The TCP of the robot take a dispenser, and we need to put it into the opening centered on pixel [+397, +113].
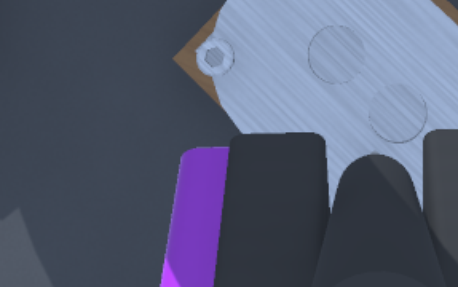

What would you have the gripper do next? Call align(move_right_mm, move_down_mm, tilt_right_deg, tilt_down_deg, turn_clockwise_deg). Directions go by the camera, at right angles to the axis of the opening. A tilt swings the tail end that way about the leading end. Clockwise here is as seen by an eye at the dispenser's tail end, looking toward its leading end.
align(3.6, -6.3, 0, 0, 0)
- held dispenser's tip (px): [374, 155]
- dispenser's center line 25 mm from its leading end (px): [375, 172]
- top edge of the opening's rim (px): [397, 83]
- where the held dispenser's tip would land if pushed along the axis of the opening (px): [374, 155]
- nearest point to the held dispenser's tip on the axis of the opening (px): [397, 113]
